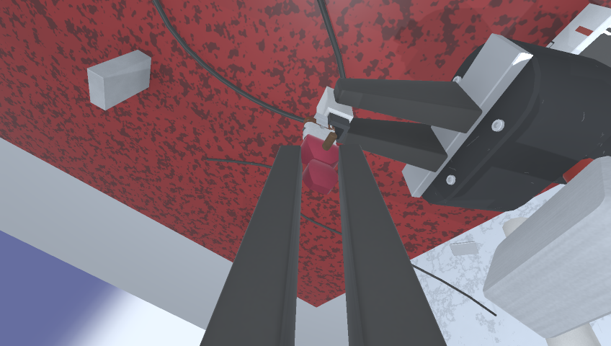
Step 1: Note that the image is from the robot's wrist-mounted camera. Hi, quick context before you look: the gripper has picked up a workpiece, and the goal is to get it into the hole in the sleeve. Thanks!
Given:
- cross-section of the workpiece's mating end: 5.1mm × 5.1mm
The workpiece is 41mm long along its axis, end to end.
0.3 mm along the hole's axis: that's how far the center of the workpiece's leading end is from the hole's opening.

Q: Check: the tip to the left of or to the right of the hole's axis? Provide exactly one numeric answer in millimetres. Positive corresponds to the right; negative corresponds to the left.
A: -6.3
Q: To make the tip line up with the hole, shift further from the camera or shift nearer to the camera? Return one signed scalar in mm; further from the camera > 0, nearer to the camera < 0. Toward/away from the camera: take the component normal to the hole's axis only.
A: 7.3
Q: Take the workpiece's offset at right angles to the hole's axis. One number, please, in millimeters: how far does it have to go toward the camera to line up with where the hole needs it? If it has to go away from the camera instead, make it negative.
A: -7.3 mm
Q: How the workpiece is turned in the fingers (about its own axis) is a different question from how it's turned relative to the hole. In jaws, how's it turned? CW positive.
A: +27°
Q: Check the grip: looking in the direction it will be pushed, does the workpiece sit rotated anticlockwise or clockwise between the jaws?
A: It sits rotated clockwise between the jaws.
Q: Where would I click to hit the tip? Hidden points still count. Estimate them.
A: [319, 119]
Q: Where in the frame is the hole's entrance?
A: [335, 132]
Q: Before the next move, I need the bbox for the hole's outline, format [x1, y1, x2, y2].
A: [326, 125, 344, 139]
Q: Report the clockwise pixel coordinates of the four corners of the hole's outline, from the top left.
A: [332, 125], [344, 129], [338, 139], [326, 135]
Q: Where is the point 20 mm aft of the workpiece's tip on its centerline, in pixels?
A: [319, 147]
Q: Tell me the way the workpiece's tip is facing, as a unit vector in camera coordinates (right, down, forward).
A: [0.04, -0.65, 0.76]
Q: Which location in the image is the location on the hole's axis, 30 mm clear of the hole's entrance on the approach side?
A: [339, 183]
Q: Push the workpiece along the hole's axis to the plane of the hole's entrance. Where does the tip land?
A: [319, 118]
